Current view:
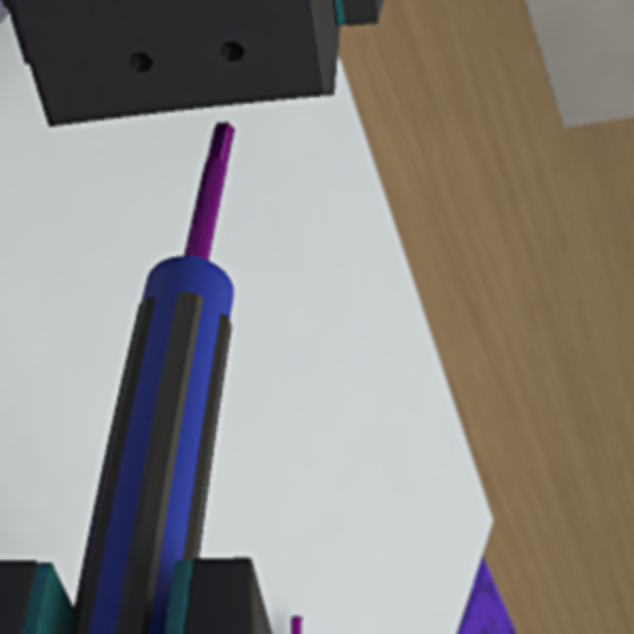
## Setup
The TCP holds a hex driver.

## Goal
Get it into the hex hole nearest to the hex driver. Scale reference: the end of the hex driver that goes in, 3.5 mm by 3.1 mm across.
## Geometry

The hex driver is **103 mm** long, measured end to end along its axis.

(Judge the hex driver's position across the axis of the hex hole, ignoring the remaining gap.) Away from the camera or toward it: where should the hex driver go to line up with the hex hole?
Toward it

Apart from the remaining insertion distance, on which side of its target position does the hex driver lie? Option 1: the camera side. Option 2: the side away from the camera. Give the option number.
2

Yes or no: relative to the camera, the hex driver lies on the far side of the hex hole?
Yes

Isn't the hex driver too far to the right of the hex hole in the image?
Yes

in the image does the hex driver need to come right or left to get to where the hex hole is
left

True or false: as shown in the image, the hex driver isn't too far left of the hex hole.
True
